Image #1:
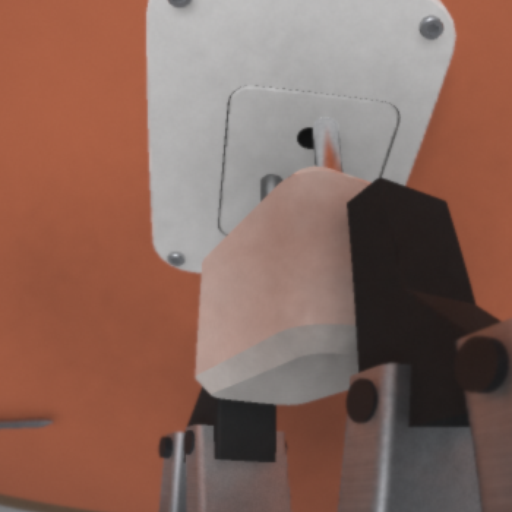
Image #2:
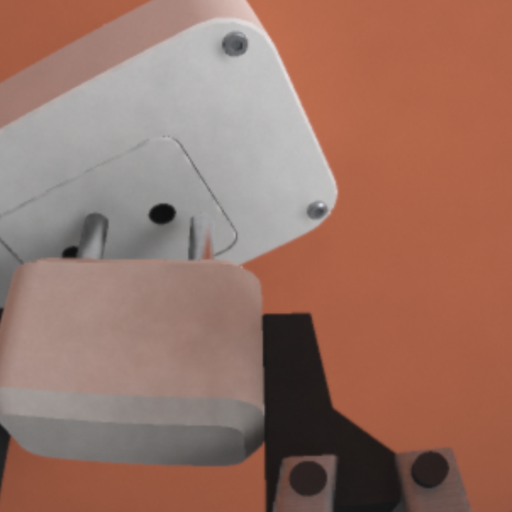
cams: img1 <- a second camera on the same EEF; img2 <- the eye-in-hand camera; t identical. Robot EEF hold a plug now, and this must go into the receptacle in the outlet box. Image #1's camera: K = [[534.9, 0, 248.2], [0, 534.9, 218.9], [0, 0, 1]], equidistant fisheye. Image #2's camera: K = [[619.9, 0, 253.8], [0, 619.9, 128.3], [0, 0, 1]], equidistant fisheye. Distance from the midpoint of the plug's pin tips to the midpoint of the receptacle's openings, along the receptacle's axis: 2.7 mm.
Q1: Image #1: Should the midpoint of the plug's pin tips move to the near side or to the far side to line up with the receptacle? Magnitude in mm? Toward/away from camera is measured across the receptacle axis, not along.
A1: far side, 8 mm
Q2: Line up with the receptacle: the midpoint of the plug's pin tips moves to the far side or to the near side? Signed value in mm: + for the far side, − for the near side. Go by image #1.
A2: 8
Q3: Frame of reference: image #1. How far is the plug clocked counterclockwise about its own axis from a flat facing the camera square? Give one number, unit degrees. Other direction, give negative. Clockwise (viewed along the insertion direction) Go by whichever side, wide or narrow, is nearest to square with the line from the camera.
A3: -32
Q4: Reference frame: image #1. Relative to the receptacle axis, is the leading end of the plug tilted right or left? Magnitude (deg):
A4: right, 1 degree
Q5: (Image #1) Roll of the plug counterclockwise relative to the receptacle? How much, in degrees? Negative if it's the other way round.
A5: -21
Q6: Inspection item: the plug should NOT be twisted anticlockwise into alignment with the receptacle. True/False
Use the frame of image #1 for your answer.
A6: False
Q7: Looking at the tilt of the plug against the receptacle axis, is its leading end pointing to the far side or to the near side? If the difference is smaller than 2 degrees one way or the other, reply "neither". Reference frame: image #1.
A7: near side
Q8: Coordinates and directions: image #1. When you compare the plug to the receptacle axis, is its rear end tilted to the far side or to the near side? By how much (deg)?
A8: far side, 15 degrees
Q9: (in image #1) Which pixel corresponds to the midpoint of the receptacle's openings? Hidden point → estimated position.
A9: [302, 177]
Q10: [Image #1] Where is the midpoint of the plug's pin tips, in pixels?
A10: [296, 153]
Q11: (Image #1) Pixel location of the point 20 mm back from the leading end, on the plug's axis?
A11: [299, 253]
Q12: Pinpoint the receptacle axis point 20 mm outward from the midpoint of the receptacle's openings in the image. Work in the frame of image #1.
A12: [306, 255]
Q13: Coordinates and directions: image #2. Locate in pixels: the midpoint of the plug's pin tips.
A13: [149, 219]
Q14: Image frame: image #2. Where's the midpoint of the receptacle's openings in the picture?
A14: [117, 235]
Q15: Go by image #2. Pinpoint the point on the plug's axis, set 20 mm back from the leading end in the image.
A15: [137, 316]
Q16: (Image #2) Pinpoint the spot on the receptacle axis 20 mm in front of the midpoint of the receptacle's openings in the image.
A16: [126, 318]
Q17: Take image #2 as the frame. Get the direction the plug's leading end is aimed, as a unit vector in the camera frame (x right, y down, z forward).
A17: [-0.01, -0.66, 0.75]
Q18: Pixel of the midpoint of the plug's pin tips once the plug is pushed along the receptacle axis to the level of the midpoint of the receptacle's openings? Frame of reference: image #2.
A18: [148, 209]
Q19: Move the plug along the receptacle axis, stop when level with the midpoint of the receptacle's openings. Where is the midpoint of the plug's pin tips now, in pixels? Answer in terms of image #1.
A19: [296, 144]
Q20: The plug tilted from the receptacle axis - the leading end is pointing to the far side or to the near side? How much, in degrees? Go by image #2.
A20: near side, 8 degrees
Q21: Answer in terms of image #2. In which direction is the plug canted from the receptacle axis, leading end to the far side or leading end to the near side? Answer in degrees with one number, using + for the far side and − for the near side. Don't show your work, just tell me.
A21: -8
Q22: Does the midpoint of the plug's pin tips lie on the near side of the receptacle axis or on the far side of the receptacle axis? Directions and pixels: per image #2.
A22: near side
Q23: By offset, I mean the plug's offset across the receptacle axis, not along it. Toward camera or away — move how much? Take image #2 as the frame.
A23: 5 mm away from the camera.
